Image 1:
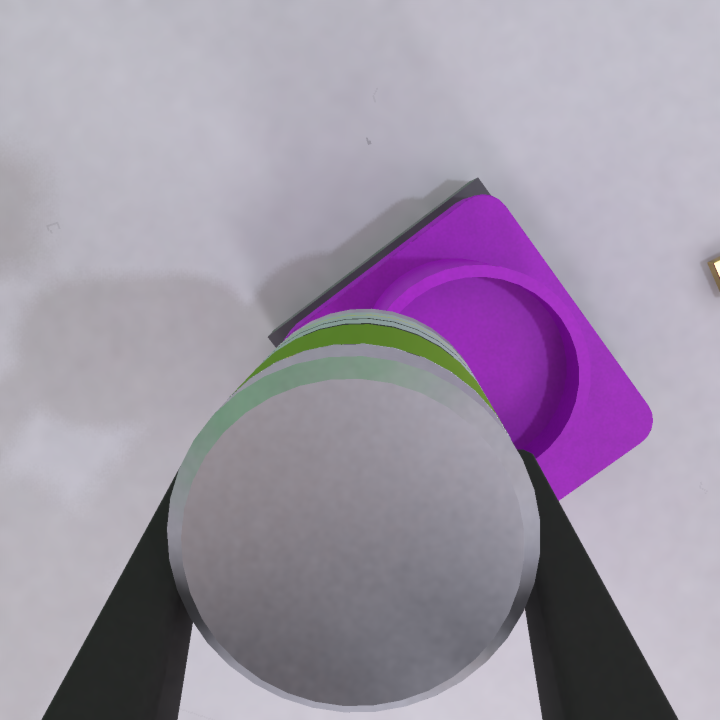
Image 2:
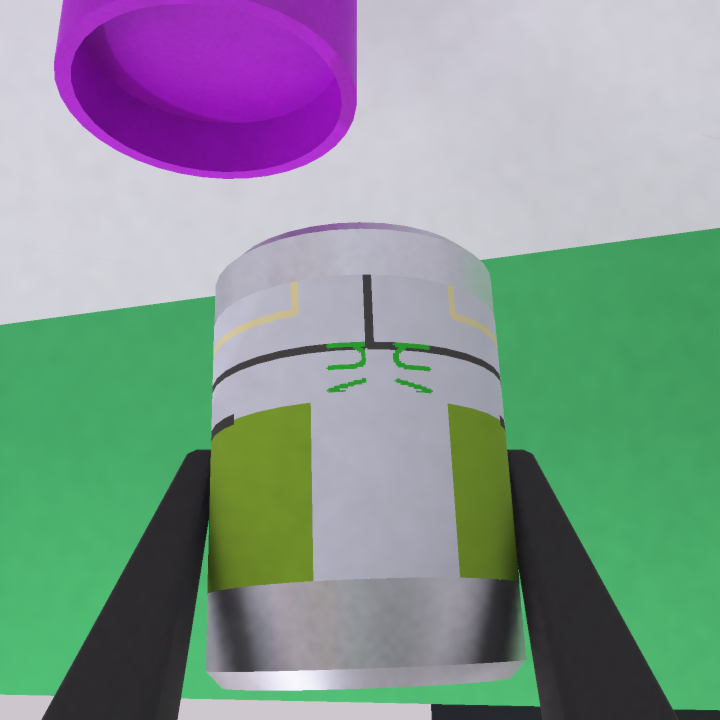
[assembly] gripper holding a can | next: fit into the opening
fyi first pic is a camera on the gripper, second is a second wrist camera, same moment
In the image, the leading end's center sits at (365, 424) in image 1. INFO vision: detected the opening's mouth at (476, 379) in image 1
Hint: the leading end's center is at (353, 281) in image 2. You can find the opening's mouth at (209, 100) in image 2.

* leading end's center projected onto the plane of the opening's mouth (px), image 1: (364, 388)
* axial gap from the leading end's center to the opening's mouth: 33 mm
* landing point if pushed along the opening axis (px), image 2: (353, 93)
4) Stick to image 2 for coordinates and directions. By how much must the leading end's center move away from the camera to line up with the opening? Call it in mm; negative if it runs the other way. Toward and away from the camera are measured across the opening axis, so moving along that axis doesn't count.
+4
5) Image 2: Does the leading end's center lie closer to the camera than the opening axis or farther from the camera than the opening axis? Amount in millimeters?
closer, 4 mm
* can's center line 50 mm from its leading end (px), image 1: (353, 531)
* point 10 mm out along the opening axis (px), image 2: (205, 154)
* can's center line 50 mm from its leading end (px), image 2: (365, 641)
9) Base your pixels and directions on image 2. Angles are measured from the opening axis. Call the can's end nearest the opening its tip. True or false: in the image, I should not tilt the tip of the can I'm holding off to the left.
True
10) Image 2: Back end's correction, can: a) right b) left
b
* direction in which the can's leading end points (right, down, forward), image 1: [0.03, -0.16, 0.99]
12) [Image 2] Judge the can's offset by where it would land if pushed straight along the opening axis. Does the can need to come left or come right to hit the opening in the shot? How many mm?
Left, 23 mm
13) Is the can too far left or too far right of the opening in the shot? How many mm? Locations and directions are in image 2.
Right, 23 mm
